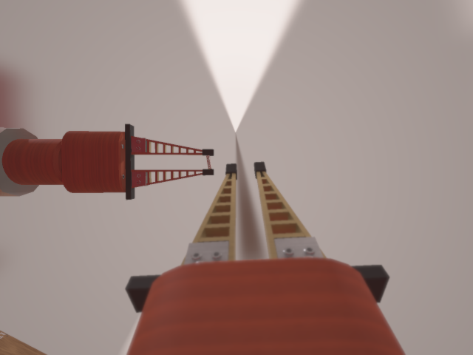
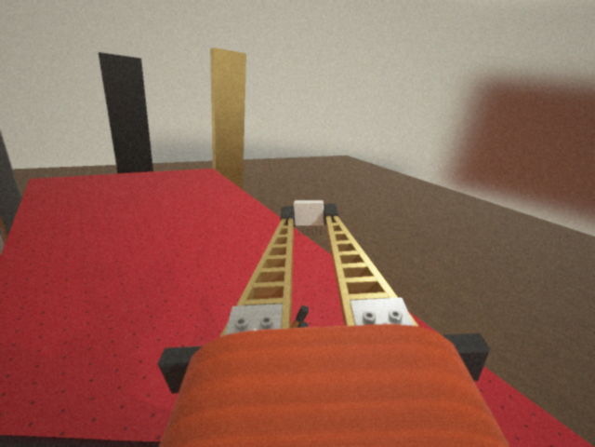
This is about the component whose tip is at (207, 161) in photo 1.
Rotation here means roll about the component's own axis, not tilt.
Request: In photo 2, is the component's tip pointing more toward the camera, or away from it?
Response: away
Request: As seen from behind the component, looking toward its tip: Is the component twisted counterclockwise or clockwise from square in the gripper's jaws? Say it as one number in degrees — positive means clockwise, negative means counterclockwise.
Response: 8.9
